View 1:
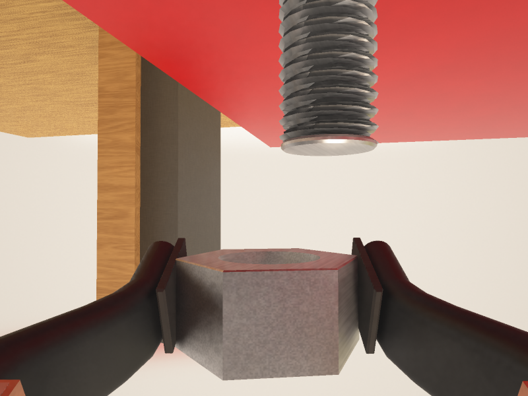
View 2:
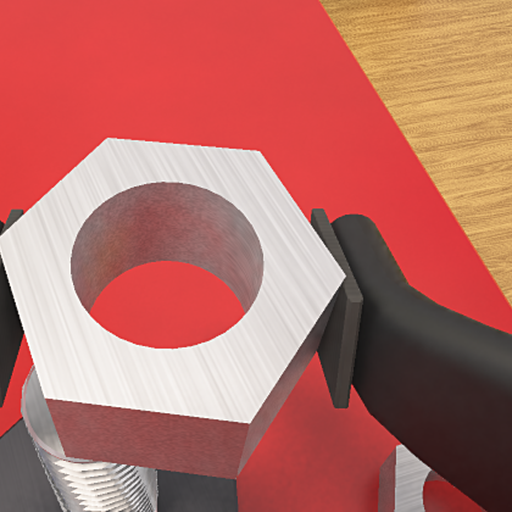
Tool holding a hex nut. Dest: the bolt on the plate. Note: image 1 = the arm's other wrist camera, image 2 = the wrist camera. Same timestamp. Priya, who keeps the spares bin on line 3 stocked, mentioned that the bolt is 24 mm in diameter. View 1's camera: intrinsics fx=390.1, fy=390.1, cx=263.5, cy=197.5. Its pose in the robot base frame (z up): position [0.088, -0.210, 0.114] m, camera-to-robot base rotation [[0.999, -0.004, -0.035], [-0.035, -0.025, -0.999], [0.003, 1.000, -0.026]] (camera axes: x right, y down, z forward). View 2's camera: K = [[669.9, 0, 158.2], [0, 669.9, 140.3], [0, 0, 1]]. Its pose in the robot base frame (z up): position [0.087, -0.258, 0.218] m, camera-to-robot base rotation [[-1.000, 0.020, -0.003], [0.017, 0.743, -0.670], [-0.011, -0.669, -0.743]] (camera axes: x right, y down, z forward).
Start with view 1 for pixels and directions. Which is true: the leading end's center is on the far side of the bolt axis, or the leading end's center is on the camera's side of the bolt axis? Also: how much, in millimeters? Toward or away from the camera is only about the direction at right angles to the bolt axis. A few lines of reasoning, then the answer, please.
View 1: leading end at (269,256), bolt at (328,150)
View 2: leading end at (167,331), bolt at (86,392)
Let g be the gap along the axis, d the offset away from view 1's camera, and s the offset to the right in view 1
s ≈ -14.3 mm
In view 1 it looks 25.0 mm out along the axis: 0.99 g + 0.14 d + 0.01 s = 25.0
In view 2 it looks 5.0 mm out along the axis: 0.38 g + 0.9 d + 0.21 s = 5.0
Solving: g = 25.7 mm, d = -1.9 mm
Answer: 1.9 mm to the camera's side

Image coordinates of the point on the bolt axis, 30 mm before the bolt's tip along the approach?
(328,274)

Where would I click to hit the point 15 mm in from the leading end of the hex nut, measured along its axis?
(269,319)

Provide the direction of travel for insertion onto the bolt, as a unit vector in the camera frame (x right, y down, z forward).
[0.00, -1.00, 0.03]

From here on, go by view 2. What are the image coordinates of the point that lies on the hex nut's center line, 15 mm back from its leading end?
(167,279)

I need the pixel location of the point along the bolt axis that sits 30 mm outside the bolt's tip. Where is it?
(67,311)

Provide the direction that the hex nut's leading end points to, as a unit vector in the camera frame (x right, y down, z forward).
[0.01, 0.67, 0.74]

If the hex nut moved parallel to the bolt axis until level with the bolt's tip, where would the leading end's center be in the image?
(167,397)

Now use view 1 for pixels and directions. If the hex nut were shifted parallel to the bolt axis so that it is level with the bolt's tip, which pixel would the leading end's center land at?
(268,149)
